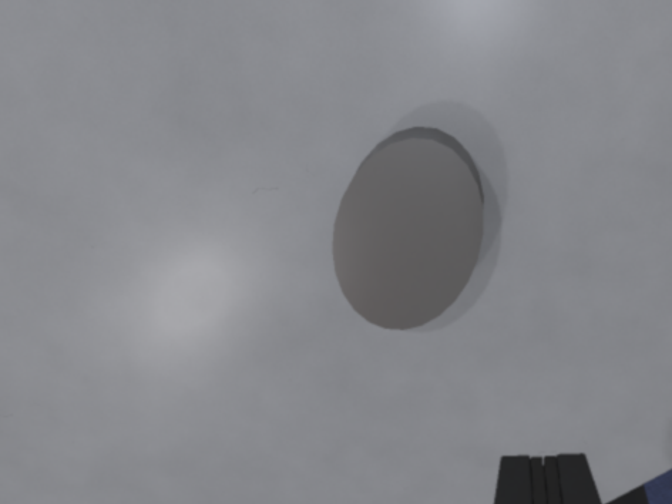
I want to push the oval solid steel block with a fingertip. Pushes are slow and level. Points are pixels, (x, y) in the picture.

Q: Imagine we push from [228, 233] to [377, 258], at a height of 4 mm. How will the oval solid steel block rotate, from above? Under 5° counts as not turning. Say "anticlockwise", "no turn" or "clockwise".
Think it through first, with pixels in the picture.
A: In the picture, it goes mostly right.
The center of mass is at [409, 234].
The push's line passes below the center of mass.
Pushing right, below the center of mass, turns it counterclockwise.
Answer: anticlockwise
